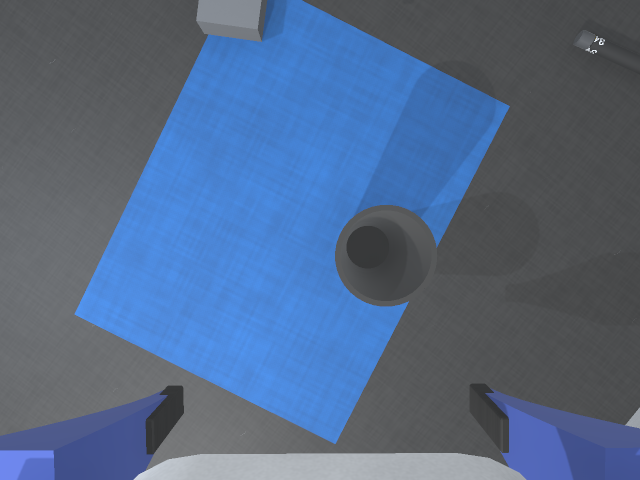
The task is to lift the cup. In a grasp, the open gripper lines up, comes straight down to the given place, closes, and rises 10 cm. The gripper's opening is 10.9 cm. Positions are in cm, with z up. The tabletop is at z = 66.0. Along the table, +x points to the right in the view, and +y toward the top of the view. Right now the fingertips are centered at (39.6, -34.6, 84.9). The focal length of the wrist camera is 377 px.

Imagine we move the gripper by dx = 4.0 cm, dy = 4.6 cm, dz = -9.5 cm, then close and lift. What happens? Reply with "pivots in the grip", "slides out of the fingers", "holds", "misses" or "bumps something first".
holds
